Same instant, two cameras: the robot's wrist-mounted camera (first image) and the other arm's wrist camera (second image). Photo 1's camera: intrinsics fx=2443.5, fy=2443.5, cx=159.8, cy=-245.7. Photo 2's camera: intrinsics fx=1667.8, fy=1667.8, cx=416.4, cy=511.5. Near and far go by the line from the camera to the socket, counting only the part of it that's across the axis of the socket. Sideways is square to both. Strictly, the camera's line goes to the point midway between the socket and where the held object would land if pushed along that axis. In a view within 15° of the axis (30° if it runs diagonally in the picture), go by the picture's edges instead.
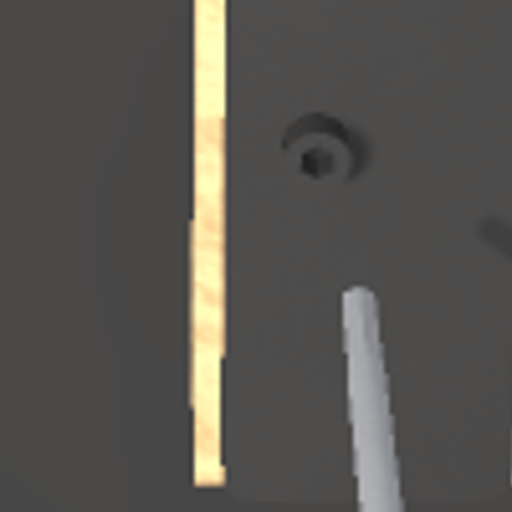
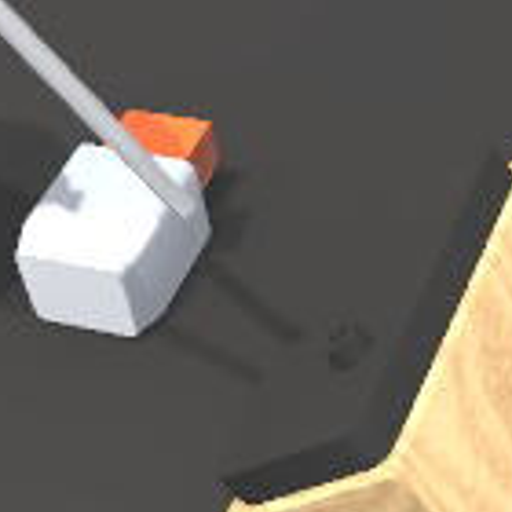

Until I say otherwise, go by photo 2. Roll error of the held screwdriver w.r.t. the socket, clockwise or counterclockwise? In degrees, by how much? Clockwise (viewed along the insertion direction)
Can't tell exactly from this view: probably between 16° clockwise and 24° counterclockwise. A closer look or another angle would help.
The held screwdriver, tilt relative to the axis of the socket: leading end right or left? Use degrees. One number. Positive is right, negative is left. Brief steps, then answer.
Leading end at (189, 212)
20 mm back along its center line: (81, 100)
If it were straight, that would be at (80, 100)
The difference has a component of 1.1 px right
At about 7.91 px/mm, that's 1.1 / 7.91 = 0.1 mm
Its tail end leans asin(0.1 / 20) = 0° that way
Answer: 0
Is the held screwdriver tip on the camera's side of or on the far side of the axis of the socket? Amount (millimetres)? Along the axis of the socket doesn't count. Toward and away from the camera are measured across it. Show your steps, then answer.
Photo 2: leading end at (189, 212), socket at (338, 335)
Photo 1: leading end at (358, 300), socket at (317, 162)
Let g be the gap along the axis, d the offset away from photo 2's camera, and s the offset to the right in photo 2
s ≈ -3.1 mm
In photo 2 it looks 25.2 mm out along the axis: 0.93 g + 0.38 d = 25.2
In photo 1 it looks 2.3 mm across the axis (right is positive): 0.66 d - 0.75 s = 2.3
Solving: g = 27.1 mm, d = 0.0 mm
Answer: 0.0 mm
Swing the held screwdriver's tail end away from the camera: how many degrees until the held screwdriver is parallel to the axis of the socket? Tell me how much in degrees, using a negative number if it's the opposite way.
0
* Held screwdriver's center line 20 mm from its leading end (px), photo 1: (373, 443)
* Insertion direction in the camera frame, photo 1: [0.01, -0.36, 0.93]
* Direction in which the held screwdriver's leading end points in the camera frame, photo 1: [0.01, -0.37, 0.93]
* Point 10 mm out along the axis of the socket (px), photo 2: (291, 285)
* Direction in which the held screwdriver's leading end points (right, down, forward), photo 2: [0.62, 0.63, 0.48]
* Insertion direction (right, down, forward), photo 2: [0.62, 0.62, 0.47]
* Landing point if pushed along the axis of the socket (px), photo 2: (322, 350)
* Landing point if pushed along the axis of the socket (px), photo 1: (338, 142)
